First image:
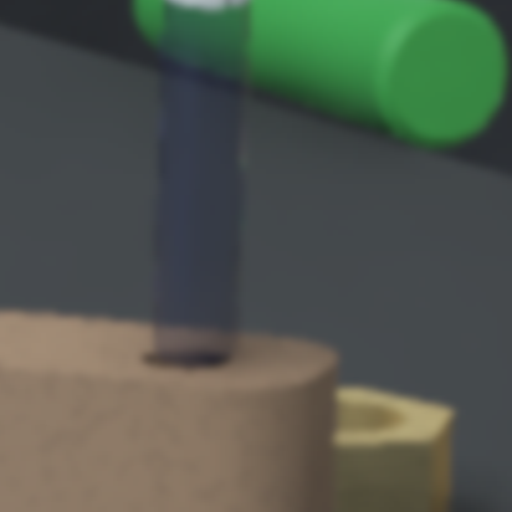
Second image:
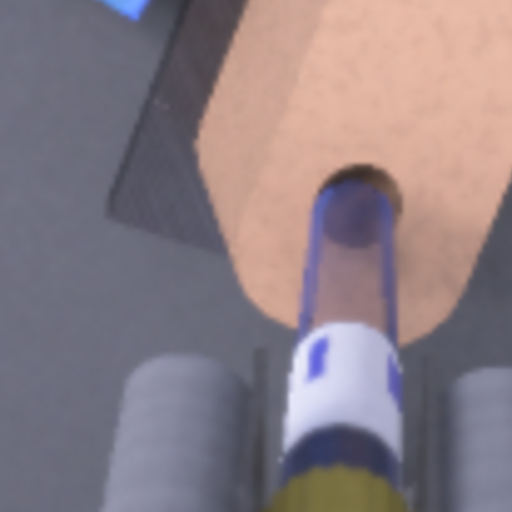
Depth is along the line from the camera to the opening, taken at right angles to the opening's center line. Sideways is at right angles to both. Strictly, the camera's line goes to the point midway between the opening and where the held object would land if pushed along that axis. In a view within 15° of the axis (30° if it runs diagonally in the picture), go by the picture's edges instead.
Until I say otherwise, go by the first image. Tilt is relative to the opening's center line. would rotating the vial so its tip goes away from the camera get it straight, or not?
no

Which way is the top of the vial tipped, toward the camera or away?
toward

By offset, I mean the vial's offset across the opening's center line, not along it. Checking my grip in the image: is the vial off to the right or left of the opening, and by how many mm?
Right, 1 mm

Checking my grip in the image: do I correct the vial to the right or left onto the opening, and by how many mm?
Left, 1 mm
